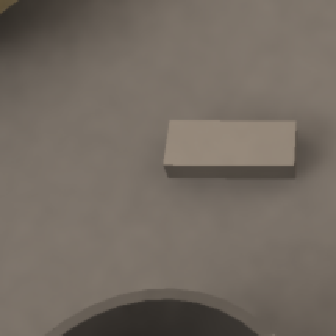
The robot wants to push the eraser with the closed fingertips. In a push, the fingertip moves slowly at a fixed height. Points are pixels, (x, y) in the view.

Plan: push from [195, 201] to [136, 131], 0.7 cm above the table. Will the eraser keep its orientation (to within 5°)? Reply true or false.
false
